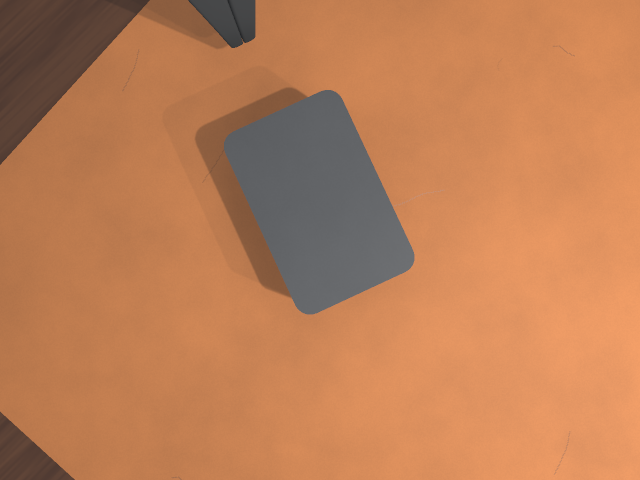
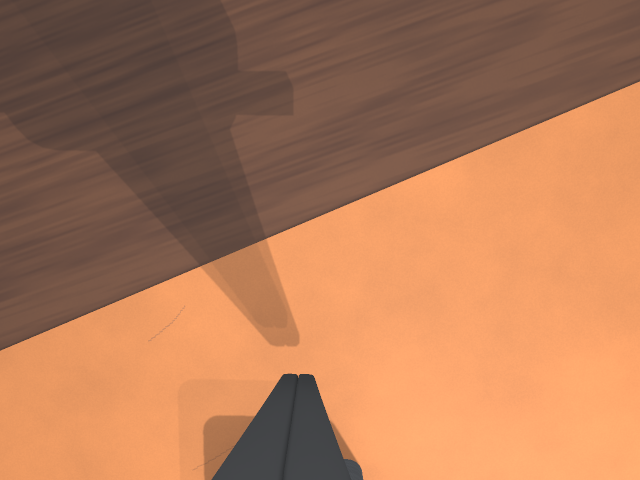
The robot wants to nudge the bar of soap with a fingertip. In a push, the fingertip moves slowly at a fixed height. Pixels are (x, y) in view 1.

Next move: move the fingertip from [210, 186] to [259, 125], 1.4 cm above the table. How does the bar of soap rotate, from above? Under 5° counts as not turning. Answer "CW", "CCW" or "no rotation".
CW

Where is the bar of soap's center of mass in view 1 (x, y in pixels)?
[318, 205]
